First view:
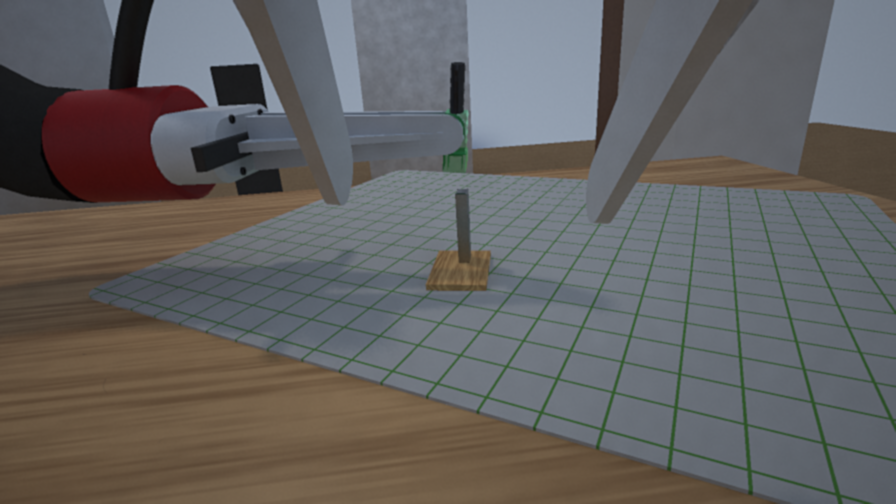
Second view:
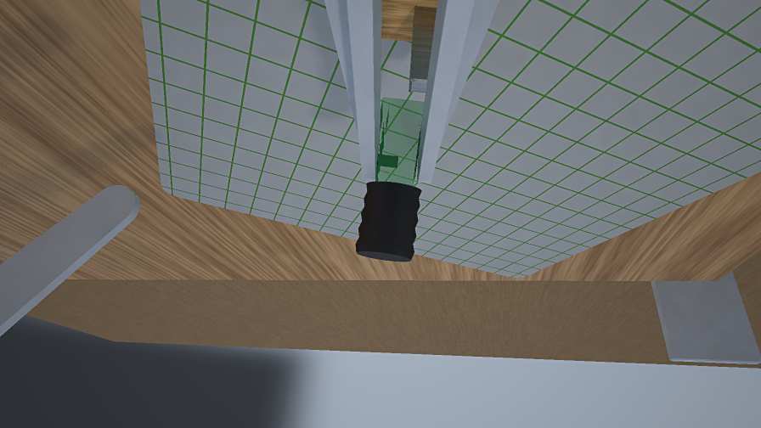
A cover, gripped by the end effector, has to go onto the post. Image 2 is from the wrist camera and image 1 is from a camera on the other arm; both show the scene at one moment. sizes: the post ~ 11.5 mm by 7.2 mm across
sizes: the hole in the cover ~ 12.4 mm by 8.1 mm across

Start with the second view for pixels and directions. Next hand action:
Swing the cover's tail end 4 deg to the right and 5 deg nearer to the camera, pivoting on its leading end. Move the cover 6.5 mm to the right and 3.1 mm further from the camera. Then slide it straight on.
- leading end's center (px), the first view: [455, 168]
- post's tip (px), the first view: [461, 190]
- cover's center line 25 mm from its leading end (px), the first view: [456, 125]
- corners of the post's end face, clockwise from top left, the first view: [457, 188], [468, 188], [466, 193], [455, 193]
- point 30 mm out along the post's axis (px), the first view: [459, 141]
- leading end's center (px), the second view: [405, 110]
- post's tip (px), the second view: [423, 87]
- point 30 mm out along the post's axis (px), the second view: [421, 148]
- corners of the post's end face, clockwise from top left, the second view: [410, 80], [439, 82], [436, 95], [408, 92]
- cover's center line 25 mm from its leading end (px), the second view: [396, 167]
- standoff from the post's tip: 15.1 mm
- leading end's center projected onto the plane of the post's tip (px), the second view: [407, 81]
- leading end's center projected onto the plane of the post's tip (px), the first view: [456, 193]

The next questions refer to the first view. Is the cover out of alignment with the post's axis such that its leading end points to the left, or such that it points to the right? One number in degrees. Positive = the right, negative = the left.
-4

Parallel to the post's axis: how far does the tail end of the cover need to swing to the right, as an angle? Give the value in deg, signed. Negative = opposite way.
-4
